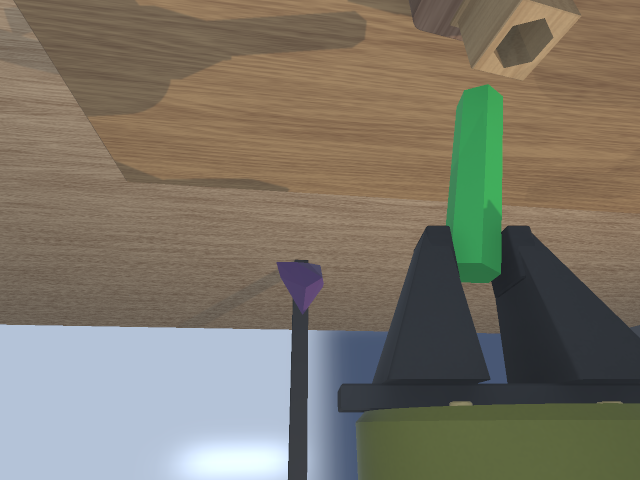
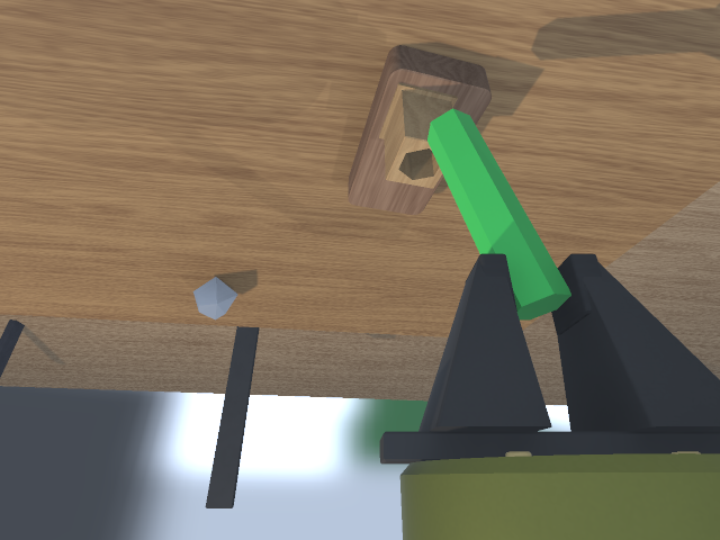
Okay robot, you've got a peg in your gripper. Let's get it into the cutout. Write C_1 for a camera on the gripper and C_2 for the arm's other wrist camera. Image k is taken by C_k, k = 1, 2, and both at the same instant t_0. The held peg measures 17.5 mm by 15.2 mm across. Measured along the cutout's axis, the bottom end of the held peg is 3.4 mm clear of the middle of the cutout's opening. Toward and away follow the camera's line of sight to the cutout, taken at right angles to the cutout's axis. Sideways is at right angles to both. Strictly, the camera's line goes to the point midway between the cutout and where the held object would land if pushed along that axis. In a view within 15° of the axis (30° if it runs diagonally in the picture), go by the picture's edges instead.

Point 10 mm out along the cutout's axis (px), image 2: (422, 182)
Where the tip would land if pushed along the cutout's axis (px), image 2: (447, 122)
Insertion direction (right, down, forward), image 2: [0.01, -0.87, 0.50]
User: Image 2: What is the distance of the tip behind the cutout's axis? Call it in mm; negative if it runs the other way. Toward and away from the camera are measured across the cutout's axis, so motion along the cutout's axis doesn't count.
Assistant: -19.9
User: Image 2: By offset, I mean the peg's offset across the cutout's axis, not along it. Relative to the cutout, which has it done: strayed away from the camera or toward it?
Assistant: toward
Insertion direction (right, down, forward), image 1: [-0.01, -0.90, 0.44]
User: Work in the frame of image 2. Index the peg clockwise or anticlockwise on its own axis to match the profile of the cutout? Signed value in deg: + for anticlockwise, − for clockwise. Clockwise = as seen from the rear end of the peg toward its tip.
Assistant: -14.0
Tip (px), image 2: (448, 128)
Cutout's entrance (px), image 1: (522, 44)
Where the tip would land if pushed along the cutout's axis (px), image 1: (477, 96)
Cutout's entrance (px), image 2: (420, 165)
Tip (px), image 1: (479, 102)
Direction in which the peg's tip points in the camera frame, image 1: [0.23, -0.88, 0.42]
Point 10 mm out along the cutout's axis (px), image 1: (530, 63)
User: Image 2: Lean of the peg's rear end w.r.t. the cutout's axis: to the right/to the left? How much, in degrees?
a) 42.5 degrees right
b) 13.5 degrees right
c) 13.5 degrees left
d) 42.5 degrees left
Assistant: b
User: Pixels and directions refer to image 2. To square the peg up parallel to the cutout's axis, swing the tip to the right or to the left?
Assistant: Right
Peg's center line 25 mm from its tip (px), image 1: (476, 148)
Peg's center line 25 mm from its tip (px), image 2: (472, 176)
